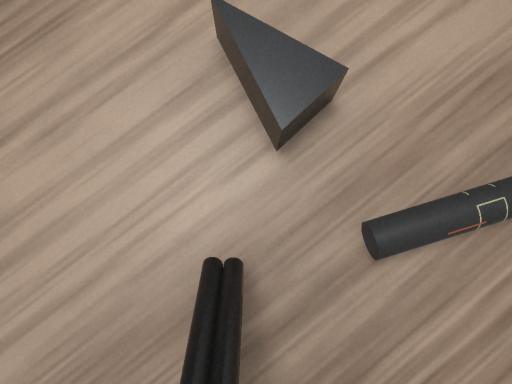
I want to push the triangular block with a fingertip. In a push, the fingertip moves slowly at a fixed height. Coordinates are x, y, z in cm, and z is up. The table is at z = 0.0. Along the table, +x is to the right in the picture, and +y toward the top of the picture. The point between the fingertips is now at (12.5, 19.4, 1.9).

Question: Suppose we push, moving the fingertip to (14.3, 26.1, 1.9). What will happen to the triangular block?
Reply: It slides, and turns counterclockwise by about 25° (seen from above).

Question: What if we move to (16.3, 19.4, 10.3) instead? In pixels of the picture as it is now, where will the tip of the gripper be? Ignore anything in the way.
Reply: (430, 320)
